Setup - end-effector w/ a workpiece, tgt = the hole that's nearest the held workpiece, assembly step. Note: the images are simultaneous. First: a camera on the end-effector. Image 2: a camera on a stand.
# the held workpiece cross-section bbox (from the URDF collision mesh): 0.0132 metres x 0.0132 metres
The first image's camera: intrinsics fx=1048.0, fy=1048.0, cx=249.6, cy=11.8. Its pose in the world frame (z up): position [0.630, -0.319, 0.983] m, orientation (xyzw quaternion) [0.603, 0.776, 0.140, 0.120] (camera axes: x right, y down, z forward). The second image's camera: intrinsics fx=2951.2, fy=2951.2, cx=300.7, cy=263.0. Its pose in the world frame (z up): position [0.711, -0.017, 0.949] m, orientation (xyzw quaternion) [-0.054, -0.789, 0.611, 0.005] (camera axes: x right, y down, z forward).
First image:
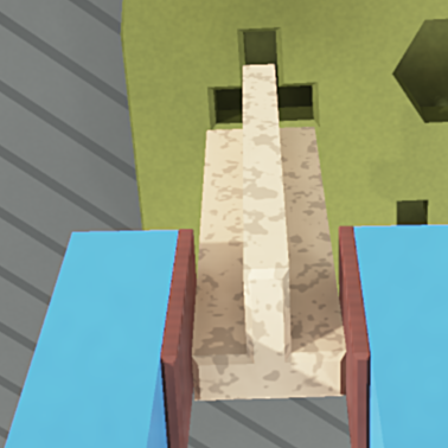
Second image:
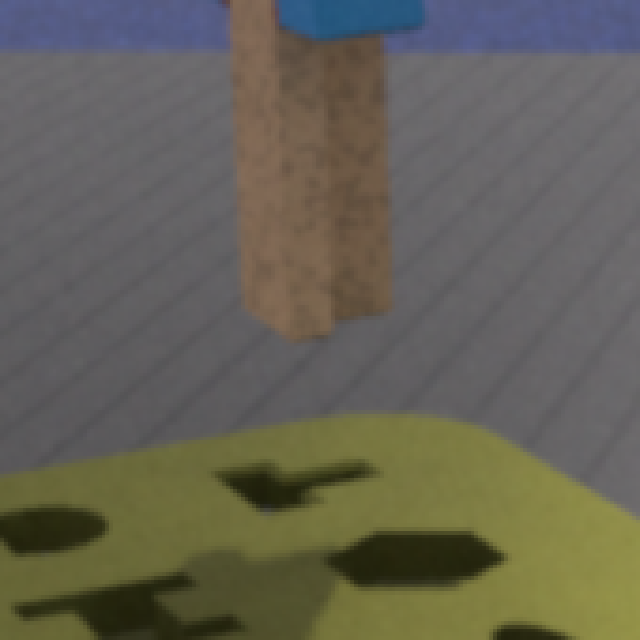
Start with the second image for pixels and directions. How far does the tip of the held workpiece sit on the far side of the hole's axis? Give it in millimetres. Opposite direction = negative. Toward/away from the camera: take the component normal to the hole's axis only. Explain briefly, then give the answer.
The second image: tip at (326, 318), hole at (305, 479)
The first image: tip at (260, 112), hole at (262, 79)
Let g be the gap along the axis, d the offset away from the second image's camera, and s the offset to the right in the second image
s ≈ 3.1 mm
In the second image it looks 16.2 mm out along the axis: 0.95 g + 0.32 d = 16.2
In the first image it looks -0.2 mm across the axis (right is positive): -0.95 d + 0.31 s = -0.2
Solving: g = 16.6 mm, d = 1.2 mm
Answer: 1.2
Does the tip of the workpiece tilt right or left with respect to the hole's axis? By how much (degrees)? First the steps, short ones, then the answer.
Tip at (326, 318)
20 mm back along its center line: (318, 127)
If it were straight, that would be at (314, 127)
The difference has a component of 3.9 px right
At about 9.98 px/mm, that's 3.9 / 9.98 = 0.4 mm
Its tail end leans asin(0.4 / 20) = 1° that way, so its tip points left
Answer: 1° left
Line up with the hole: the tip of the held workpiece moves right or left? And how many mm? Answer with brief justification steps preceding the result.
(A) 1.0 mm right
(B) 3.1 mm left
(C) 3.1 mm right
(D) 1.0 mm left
Tip at (326, 318), hole at (305, 479)
Gap along the axis ≈ 16.7 mm
Pushed straight in, it lands at (334, 474)
Its miss has a component of 30.2 px right
Scale that way ≈ 9.69 px/mm
Offset = 30.2 / 9.69 = 3.1 mm
Answer: B
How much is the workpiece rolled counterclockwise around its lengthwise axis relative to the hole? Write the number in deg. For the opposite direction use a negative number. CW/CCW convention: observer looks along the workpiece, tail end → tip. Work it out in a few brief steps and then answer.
Across its tip, its midline runs from (270, 327) to (380, 310)
Matched to the hole, that would run from (271, 327) to (379, 310)
So it's rolled about 1° clockwise
Answer: -1
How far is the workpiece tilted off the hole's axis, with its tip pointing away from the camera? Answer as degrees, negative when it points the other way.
1
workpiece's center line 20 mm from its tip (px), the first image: (263, 196)
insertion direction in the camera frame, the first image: [0.02, -0.36, 0.93]
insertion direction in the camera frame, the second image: [0.06, 0.97, 0.25]
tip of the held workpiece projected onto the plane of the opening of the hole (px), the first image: (261, 57)
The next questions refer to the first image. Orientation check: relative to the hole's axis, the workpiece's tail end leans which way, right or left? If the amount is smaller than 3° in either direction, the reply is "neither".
neither
